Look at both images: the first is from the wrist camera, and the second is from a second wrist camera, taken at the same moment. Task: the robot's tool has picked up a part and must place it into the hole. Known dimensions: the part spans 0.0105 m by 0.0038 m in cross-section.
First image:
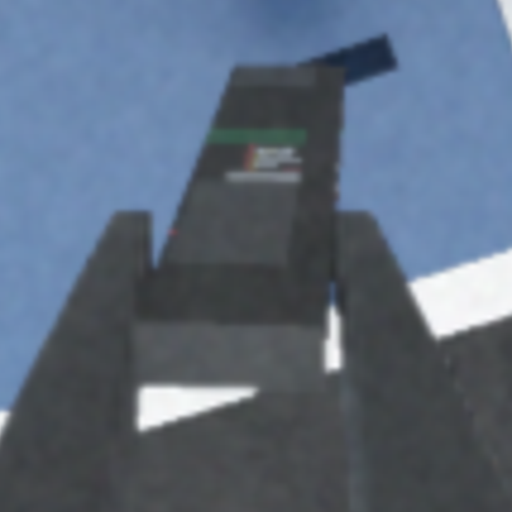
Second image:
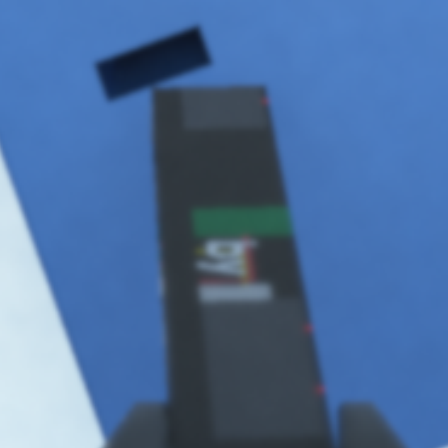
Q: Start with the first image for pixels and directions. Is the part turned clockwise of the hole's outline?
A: Yes.
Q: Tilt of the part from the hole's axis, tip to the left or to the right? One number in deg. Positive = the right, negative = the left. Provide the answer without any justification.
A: +3
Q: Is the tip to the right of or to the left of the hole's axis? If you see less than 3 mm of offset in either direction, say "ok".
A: Left
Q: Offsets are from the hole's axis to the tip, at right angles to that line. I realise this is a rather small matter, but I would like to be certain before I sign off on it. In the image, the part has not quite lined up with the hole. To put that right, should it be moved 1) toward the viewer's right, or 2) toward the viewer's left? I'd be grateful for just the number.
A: 1
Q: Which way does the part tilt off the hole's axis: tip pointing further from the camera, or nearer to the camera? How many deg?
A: 11 degrees further
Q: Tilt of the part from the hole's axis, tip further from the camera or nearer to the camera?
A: Further
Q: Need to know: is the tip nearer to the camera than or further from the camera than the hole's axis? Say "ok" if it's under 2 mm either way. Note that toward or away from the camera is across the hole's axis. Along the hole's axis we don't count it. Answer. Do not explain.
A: Nearer
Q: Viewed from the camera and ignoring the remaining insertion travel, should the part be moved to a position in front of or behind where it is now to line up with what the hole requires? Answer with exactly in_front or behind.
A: behind
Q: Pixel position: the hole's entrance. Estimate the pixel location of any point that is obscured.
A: (342,68)
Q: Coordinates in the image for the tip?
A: (289,84)
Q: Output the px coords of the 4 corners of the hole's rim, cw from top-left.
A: (284,67), (387,33), (399,68), (297,102)
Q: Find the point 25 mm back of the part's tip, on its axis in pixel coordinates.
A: (275,149)
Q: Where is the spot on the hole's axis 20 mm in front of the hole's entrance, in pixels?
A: (353,151)
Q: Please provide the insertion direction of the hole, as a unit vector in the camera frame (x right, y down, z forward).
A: [0.00, -0.37, 0.93]
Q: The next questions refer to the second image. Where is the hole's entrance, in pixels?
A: (153,63)
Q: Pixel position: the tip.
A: (208,105)
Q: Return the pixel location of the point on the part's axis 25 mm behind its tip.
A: (223,226)
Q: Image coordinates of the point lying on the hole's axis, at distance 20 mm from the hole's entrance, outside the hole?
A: (143,108)
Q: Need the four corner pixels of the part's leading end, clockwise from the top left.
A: (150,87), (265,85), (265,124), (150,126)
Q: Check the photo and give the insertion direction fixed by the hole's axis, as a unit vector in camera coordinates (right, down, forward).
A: [0.00, 0.00, 1.00]
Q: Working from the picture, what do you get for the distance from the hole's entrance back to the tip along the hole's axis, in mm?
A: 9
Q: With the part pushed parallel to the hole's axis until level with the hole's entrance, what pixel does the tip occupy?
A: (210,85)
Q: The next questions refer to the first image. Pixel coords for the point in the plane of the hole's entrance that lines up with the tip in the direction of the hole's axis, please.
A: (287,48)
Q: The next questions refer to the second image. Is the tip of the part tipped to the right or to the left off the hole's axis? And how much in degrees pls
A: 4 degrees left
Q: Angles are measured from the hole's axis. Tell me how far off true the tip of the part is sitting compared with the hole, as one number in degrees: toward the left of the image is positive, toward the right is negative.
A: 4°
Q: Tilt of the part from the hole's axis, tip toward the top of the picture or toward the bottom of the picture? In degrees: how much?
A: 10 degrees up
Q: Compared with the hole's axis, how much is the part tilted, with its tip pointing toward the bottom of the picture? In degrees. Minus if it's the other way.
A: -10
